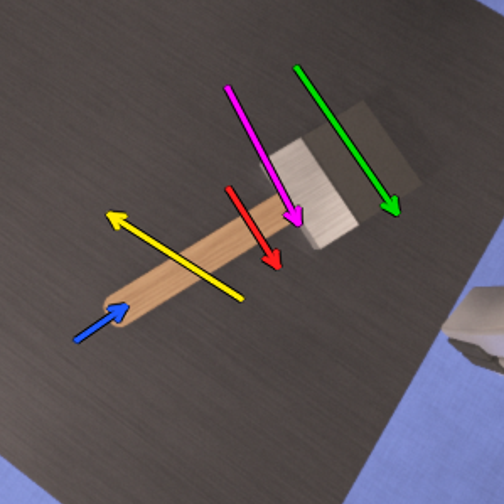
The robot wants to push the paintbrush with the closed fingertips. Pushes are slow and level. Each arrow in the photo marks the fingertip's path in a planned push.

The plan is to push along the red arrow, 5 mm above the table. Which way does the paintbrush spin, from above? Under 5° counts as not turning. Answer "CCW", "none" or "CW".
CCW
